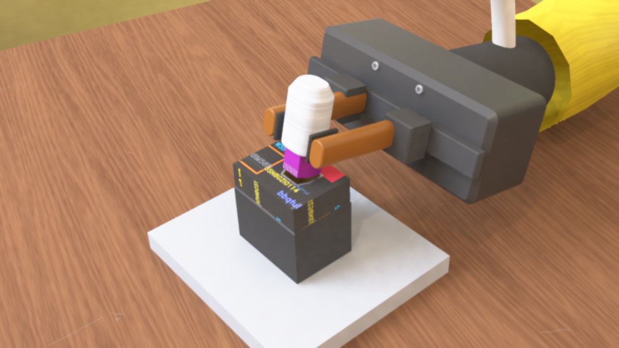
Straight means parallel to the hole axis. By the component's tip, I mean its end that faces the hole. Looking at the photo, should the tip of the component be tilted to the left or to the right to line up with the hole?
To the right.
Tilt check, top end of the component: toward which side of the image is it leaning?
Right
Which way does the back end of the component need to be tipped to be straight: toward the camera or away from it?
The back end needs to be tipped toward the camera.
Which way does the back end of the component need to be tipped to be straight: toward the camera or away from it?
The back end needs to be tipped toward the camera.
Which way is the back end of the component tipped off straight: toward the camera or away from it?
The back end is tipped away from the camera.
